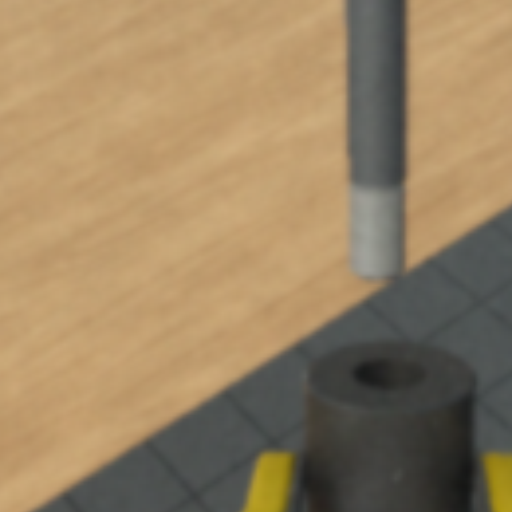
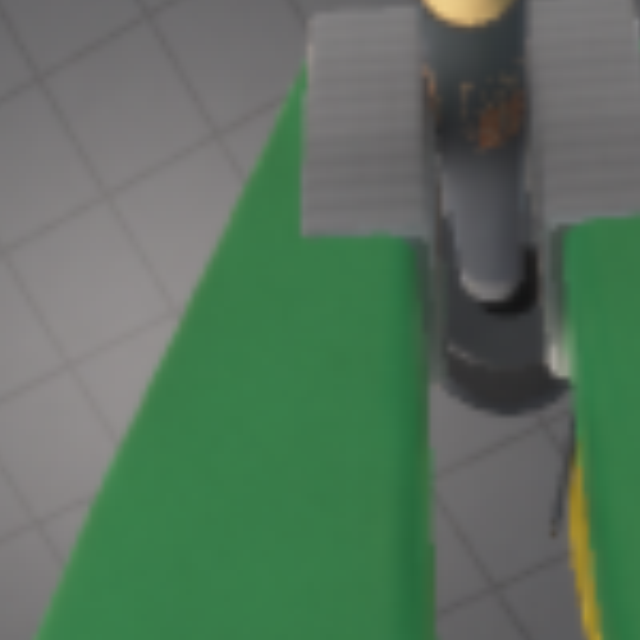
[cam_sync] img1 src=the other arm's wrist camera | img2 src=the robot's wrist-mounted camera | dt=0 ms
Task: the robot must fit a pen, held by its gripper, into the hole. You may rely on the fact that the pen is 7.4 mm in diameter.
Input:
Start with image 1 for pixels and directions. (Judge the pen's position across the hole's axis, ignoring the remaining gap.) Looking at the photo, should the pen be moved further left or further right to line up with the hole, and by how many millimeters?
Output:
Further right, 2 mm
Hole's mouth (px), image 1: [389, 373]
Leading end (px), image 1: [377, 274]
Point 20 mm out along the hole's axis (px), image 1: [389, 232]
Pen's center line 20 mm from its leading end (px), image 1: [376, 121]
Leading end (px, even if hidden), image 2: [491, 272]
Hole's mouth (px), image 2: [507, 278]
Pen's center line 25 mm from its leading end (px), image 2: [488, 233]
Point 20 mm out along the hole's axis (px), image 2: [506, 251]
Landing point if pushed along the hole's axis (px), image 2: [492, 291]
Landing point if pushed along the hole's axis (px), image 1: [378, 379]
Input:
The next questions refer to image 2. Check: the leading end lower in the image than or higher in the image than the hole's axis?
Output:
Lower
